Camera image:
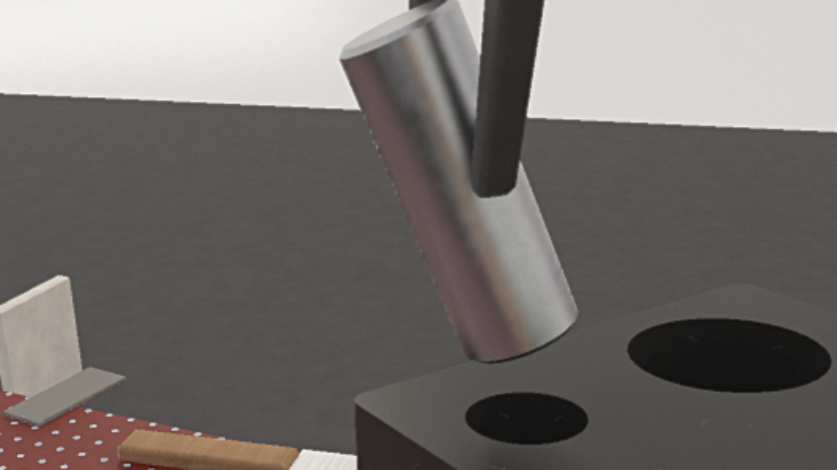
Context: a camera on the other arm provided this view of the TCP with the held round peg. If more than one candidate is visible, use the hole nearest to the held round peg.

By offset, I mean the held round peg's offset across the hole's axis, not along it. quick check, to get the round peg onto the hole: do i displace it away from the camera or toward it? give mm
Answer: toward the camera, 2.6 mm
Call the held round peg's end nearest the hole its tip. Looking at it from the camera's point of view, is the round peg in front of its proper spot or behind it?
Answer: behind
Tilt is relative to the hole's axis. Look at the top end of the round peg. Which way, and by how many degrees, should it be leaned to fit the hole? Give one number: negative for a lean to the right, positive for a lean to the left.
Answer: -21.5°
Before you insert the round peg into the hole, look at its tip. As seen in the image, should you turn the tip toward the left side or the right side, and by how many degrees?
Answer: The left side, 21.5 degrees
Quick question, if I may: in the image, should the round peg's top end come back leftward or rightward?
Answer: It should come back 21.5° rightward.
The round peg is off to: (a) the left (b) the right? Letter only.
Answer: a
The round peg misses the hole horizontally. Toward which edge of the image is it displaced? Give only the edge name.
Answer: left
